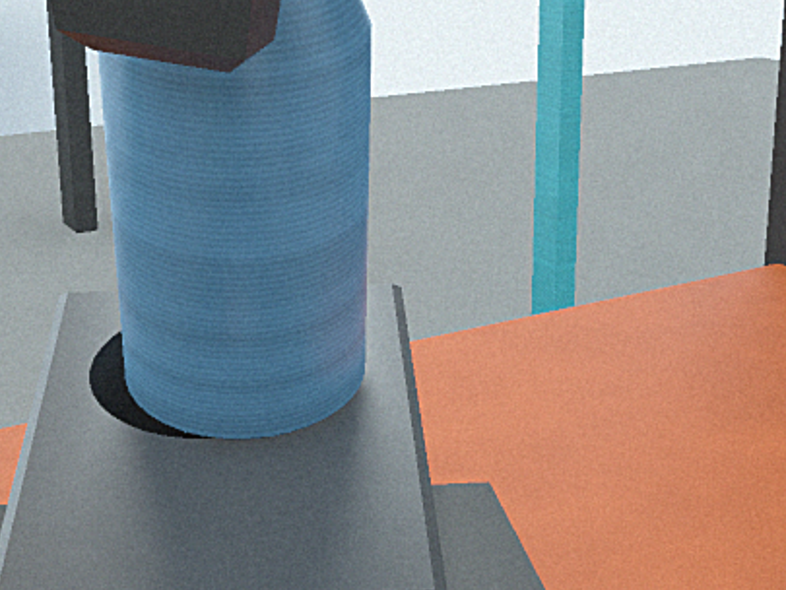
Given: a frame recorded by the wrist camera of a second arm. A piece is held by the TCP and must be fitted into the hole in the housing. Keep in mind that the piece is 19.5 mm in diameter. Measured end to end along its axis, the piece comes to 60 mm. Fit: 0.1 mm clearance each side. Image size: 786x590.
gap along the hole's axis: 0.3 mm
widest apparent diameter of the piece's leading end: 226 px
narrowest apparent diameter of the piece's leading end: 130 px
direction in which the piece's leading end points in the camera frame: [-0.06, 0.86, 0.51]
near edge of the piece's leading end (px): (251, 439)
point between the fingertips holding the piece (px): (236, 16)
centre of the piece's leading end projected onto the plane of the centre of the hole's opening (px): (247, 372)
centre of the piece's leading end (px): (247, 369)
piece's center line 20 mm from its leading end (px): (240, 153)
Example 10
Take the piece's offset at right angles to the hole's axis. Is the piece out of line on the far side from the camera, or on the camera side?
On the camera side, 1.3 mm.
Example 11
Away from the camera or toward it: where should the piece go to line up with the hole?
Away from it
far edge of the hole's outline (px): (209, 303)
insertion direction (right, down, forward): [-0.05, 0.87, 0.49]
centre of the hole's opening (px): (211, 366)
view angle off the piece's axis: 54 degrees
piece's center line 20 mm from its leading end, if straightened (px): (237, 151)
